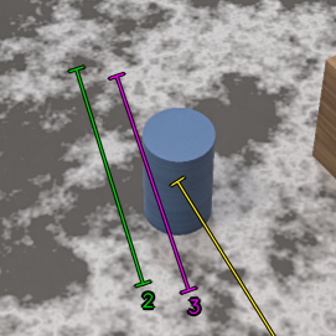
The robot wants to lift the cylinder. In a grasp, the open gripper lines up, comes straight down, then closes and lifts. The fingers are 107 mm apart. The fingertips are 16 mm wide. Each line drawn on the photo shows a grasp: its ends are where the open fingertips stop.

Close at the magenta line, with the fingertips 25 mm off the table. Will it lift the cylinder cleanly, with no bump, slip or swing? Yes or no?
Yes
